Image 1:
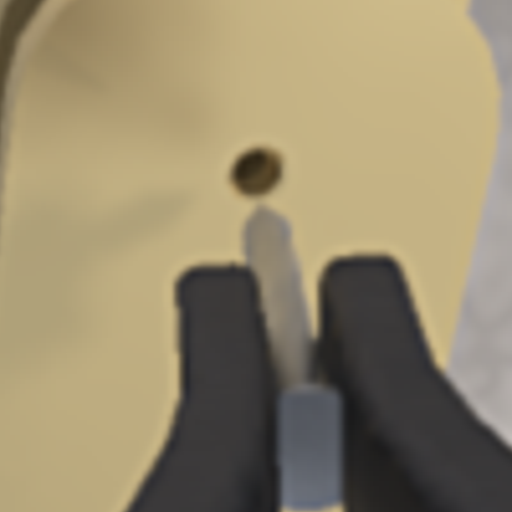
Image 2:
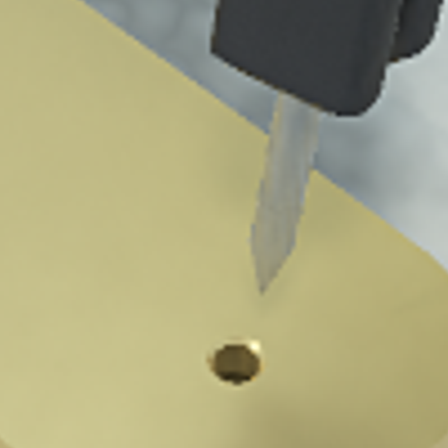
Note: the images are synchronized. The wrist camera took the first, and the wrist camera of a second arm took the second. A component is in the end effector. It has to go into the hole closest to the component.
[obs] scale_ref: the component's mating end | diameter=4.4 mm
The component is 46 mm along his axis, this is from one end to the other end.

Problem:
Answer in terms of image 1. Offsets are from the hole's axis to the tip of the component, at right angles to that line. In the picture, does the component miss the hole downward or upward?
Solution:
It misses upward in the picture.

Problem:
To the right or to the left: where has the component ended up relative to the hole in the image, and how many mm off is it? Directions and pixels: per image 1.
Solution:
To the left, 2 mm

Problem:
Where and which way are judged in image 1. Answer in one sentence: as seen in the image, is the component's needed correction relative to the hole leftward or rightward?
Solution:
Its needed correction is rightward.

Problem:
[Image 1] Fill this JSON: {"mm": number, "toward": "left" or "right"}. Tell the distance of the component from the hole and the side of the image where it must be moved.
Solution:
{"mm": 2, "toward": "right"}

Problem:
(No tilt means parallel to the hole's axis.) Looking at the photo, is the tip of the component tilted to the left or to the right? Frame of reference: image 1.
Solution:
To the right.

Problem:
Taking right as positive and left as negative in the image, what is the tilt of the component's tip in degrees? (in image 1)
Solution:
11°

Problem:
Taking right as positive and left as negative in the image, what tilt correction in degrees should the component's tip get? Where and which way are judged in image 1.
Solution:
-11°
